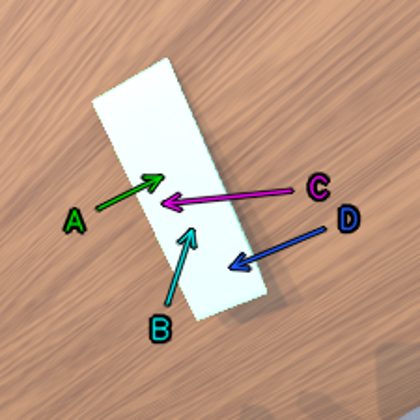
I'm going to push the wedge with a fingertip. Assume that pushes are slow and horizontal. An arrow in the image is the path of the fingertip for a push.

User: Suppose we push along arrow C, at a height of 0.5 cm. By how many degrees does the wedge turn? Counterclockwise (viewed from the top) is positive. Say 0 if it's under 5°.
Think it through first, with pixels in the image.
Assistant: The push goes from [291, 190] to [164, 203].
In the image, it goes mostly left.
The center of mass is at [195, 221]. Projected to the push's height, it's at [194, 216].
The push's line passes above the center of mass.
Pushing left, above the center of mass, turns it counterclockwise.
Answer: 26
